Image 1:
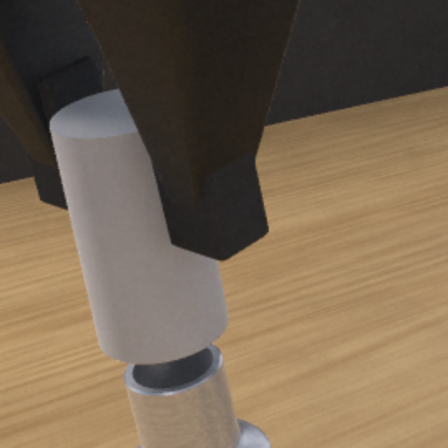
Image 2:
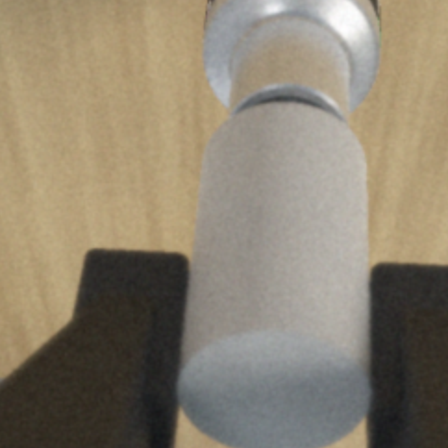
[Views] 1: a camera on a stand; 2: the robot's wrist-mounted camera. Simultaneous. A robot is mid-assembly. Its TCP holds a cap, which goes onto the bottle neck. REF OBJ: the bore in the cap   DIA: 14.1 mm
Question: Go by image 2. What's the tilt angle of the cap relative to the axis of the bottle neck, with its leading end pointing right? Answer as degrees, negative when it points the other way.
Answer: 0

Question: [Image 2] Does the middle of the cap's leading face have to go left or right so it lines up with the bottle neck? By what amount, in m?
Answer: 0.000 m

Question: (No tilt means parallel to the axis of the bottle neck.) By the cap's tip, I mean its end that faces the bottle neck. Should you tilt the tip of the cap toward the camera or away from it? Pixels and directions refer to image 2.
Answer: away

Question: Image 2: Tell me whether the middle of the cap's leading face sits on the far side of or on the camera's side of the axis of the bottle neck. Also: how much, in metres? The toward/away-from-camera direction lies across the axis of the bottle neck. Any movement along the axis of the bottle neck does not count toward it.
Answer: 0.000 m

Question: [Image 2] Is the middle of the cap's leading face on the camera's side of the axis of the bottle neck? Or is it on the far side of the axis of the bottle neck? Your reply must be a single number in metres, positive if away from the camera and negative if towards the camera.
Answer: 0.000
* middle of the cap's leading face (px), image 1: (164, 331)
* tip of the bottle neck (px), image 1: (172, 365)
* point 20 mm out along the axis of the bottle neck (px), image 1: (140, 235)
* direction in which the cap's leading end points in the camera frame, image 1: [0.15, 0.91, 0.37]
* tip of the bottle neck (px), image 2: (287, 139)
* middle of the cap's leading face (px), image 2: (283, 169)
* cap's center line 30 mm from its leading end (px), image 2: (274, 383)
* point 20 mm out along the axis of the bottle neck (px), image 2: (281, 260)
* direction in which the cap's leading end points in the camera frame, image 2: [0.04, -0.80, 0.60]
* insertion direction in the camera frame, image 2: [0.05, -0.77, 0.63]
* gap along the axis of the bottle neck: 0.006 m
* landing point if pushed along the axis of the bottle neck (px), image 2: (285, 138)
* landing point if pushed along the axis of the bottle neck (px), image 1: (172, 366)

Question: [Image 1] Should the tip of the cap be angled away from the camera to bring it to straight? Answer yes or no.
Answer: yes

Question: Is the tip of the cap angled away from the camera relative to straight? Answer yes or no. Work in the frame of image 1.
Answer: no
